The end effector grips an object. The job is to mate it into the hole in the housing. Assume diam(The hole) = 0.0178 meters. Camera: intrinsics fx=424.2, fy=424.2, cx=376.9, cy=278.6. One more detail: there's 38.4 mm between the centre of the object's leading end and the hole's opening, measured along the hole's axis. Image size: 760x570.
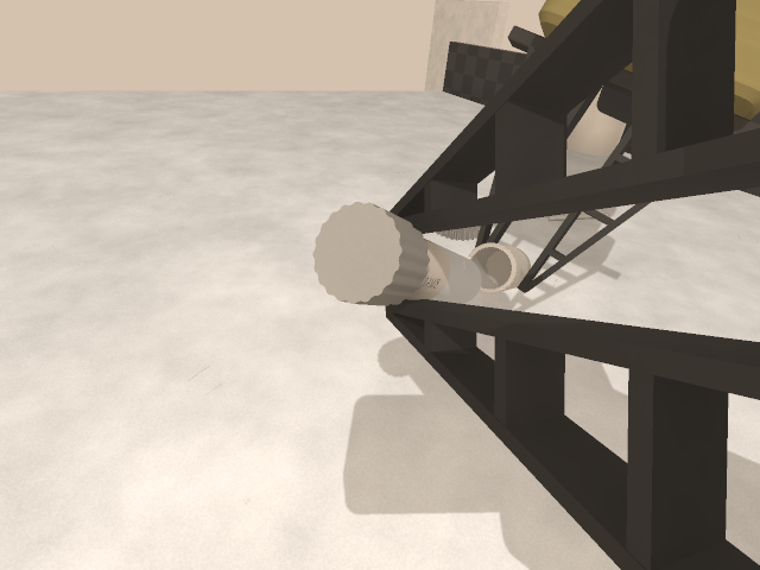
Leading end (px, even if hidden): x=458, y=280
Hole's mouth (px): x=490, y=268
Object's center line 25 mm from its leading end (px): x=432, y=273
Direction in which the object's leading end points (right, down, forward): [0.47, 0.08, 0.88]
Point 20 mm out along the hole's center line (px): x=478, y=268
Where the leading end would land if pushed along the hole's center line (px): x=484, y=277
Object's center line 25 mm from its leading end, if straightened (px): x=433, y=283

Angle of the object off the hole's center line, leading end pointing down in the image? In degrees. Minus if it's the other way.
6.5

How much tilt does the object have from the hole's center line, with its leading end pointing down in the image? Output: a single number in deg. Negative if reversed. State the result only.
6.5

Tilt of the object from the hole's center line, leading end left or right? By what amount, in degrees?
0.5° right

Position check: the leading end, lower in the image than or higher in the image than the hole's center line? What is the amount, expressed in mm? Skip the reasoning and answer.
4 mm lower

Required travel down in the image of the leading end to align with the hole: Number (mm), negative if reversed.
-4
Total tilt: 6.5°
